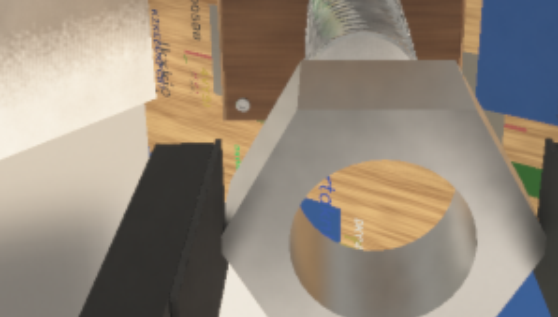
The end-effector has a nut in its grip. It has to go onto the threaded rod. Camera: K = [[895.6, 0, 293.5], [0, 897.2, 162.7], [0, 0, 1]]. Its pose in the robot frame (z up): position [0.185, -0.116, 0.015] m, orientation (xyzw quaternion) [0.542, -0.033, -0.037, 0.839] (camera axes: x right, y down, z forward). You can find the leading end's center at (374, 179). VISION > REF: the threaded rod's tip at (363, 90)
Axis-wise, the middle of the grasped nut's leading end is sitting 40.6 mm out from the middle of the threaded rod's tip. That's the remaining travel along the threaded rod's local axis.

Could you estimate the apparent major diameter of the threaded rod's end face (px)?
112 px
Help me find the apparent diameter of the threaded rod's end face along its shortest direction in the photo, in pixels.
105 px
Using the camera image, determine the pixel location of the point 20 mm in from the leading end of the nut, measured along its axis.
(382, 244)
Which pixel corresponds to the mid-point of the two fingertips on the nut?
(380, 204)
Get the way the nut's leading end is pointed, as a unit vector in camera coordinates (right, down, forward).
[0.03, -0.41, 0.91]
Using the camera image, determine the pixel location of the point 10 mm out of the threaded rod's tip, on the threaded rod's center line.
(365, 108)
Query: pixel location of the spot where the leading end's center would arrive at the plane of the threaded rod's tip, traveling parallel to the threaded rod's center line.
(364, 90)
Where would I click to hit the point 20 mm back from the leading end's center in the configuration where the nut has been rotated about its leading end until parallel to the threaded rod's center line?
(382, 244)
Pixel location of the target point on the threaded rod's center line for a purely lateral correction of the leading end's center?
(373, 179)
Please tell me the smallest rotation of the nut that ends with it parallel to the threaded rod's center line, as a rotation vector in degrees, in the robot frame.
[0, 0, 0]
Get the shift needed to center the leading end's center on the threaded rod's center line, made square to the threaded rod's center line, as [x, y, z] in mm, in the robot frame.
[-0.3, 0.0, -0.1]
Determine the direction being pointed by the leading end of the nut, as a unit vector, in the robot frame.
[-0.07, -1.00, 0.00]
